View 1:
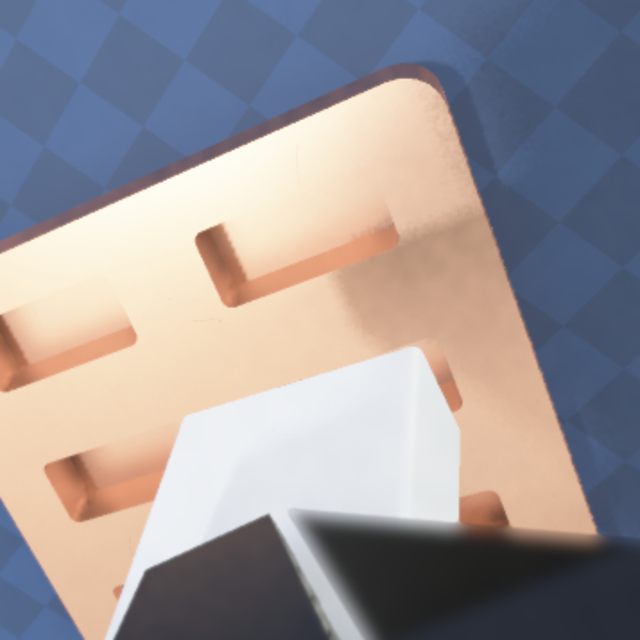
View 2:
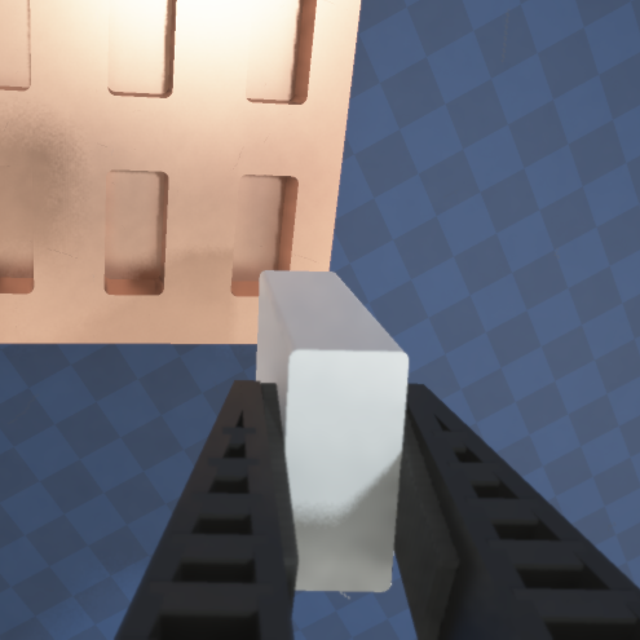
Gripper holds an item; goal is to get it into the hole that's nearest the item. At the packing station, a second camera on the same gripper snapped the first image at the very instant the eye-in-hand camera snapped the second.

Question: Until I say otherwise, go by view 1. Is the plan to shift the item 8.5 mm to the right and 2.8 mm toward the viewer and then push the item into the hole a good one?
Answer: Not yet. That move goes the wrong way. Tilt the item's rear end 10° toward the viewer, pivoting on its leading end. Shift the item 8.5 mm to the left and 2.8 mm toward the viewer. Then push it straight in.

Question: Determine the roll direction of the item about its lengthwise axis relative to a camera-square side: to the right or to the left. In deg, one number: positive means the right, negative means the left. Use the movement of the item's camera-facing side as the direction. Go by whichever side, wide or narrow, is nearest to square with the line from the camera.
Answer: -33
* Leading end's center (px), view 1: (315, 426)
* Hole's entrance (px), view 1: (294, 240)
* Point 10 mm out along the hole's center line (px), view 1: (289, 258)
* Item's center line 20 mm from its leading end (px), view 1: (295, 532)
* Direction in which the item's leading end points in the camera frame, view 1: [0.28, -0.61, 0.74]
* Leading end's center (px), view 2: (294, 354)
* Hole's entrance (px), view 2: (264, 237)
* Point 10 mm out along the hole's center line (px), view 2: (271, 247)
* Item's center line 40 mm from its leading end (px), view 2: (329, 445)
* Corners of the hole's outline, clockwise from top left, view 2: (239, 174), (299, 176), (287, 297), (230, 296)
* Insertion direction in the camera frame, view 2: [-0.12, -0.31, 0.94]
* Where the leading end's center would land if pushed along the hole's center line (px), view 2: (238, 257)
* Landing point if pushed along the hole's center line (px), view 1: (338, 261)
